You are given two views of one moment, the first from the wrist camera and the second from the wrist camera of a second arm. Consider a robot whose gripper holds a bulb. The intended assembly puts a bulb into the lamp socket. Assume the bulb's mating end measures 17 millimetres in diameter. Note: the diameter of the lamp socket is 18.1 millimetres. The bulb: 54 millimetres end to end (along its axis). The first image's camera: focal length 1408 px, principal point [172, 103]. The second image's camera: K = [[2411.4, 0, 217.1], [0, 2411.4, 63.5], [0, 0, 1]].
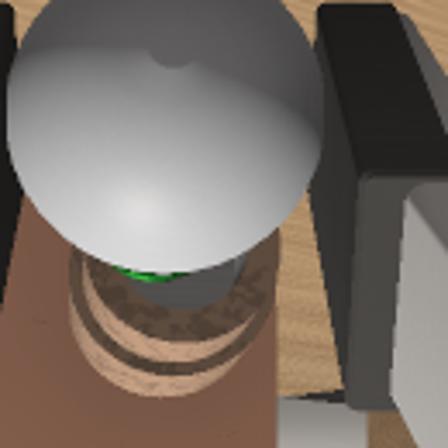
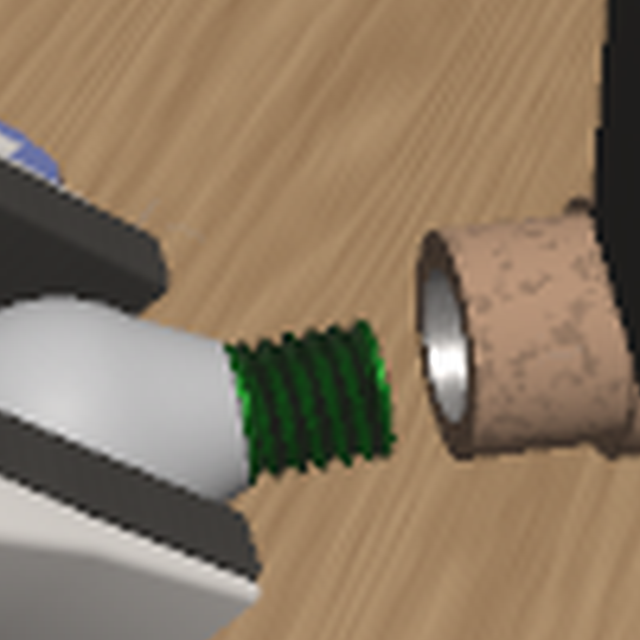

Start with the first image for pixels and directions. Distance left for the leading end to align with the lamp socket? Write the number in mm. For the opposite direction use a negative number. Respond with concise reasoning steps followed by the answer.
Leading end at [153, 221], lamp socket at [182, 243]
Gap along the axis ≈ 8.9 mm
Pushed straight in, it lands at [149, 237]
Its miss has a component of 33.1 px left
Scale that way ≈ 7.35 px/mm
Offset = 33.1 / 7.35 = 4.5 mm
Final answer: -4.5
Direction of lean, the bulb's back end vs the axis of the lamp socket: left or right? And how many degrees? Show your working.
Leading end at [153, 221]
50 mm back along its center line: [170, 62]
If it were straight, that would be at [183, 99]
The difference has a component of 12.2 px left
At about 10.32 px/mm, that's 12.2 / 10.32 = 1.2 mm
Its back end leans asin(1.2 / 50) = 1° that way, so its leading end points right
Final answer: 1° left
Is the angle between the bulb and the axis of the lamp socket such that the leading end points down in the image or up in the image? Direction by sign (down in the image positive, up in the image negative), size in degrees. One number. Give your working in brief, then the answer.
Leading end at [153, 221]
50 mm back along its center line: [170, 62]
If it were straight, that would be at [183, 99]
The difference has a component of 37.1 px up in the image
At about 9.76 px/mm, that's 37.1 / 9.76 = 3.8 mm
Its back end leans asin(3.8 / 50) = 4° that way, so its leading end points down in the image
Final answer: 4
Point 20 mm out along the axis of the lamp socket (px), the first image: [195, 207]
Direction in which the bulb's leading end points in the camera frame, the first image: [-0.05, 0.39, 0.92]
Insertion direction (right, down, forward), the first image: [-0.07, 0.32, 0.95]
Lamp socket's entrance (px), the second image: [444, 344]
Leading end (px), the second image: [378, 387]
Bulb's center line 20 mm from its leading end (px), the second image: [207, 419]
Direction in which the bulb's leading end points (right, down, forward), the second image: [0.98, -0.17, 0.12]
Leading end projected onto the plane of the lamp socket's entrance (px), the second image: [453, 379]
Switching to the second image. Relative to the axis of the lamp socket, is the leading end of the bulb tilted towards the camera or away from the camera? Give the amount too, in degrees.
3° towards
